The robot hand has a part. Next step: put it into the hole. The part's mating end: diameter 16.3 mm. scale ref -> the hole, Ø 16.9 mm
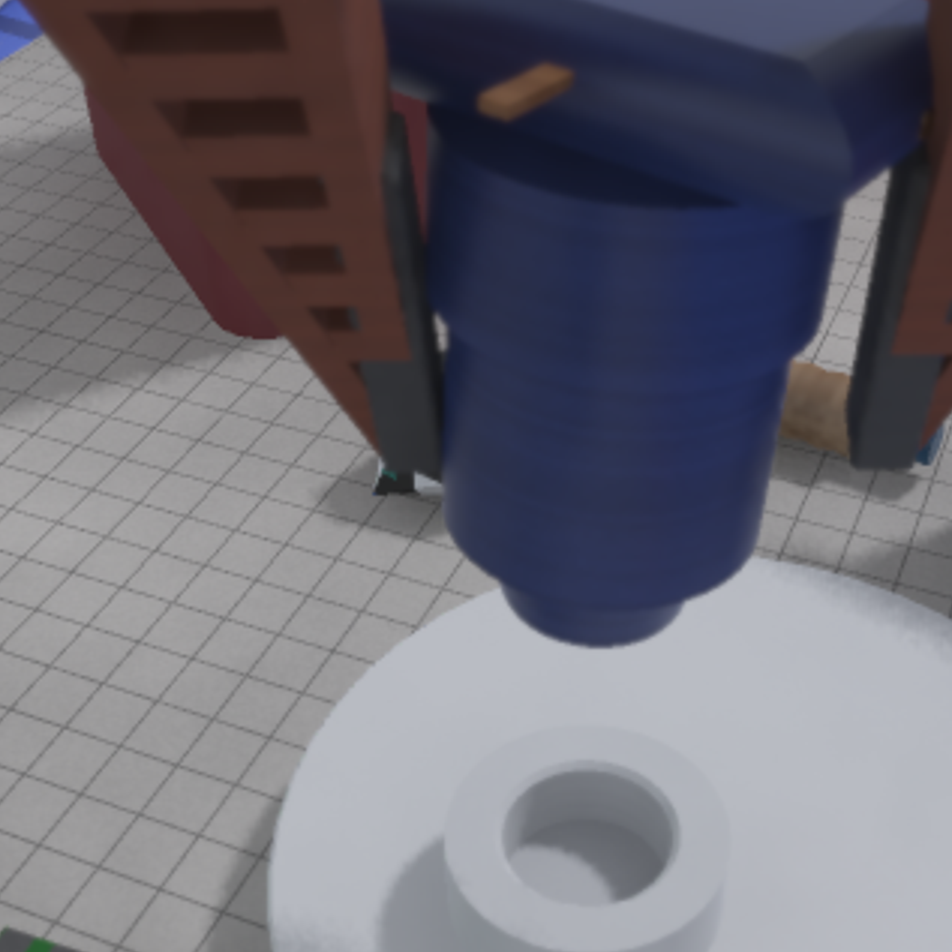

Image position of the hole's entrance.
(587, 831)
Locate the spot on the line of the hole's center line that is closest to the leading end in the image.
(593, 615)
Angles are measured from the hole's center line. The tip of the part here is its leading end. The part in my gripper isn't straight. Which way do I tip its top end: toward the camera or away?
Toward the camera.
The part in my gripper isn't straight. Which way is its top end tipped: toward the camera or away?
Away from the camera.
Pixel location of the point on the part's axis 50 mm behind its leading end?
(653, 6)
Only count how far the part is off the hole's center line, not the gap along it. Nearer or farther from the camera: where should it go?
nearer
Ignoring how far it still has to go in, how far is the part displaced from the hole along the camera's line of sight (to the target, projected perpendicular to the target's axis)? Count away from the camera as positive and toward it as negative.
+3.3 mm
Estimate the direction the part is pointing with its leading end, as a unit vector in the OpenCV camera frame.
[-0.06, 0.78, 0.63]
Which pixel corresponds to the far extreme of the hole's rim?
(589, 765)
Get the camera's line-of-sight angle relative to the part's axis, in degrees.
51 degrees
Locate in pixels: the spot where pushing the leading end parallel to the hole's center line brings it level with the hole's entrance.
(586, 805)
